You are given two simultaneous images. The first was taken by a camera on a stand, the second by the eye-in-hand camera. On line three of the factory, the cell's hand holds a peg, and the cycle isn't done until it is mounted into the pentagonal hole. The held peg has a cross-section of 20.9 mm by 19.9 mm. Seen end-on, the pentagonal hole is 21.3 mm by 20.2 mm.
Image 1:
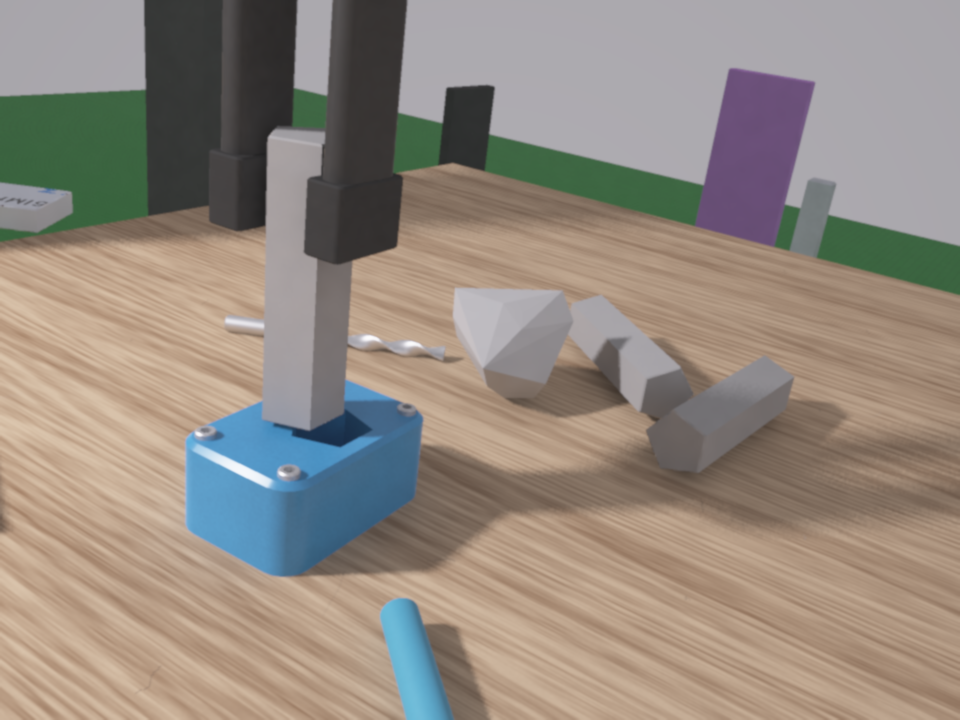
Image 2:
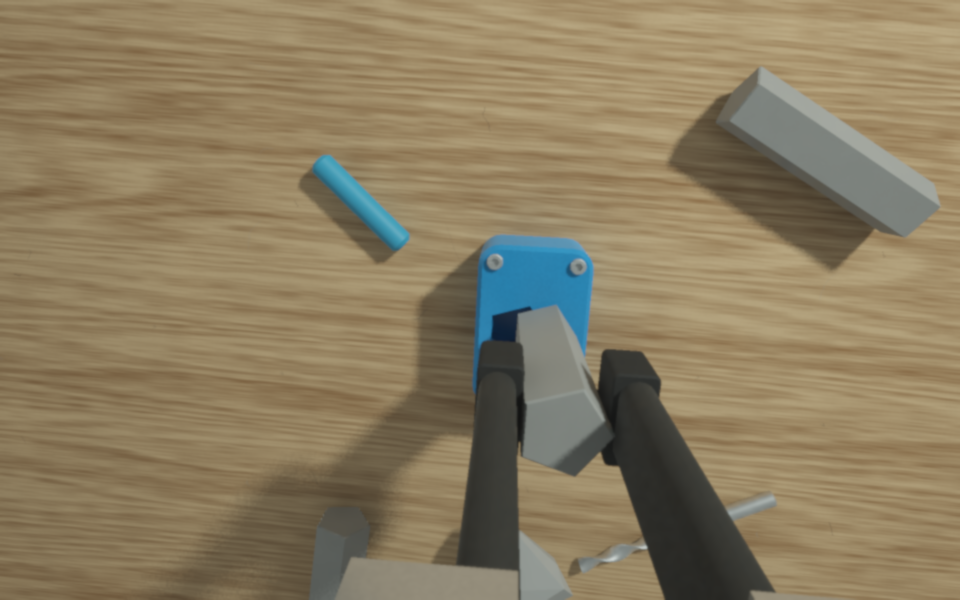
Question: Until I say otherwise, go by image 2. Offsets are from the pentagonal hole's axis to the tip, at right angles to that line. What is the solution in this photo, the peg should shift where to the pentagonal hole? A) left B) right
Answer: A
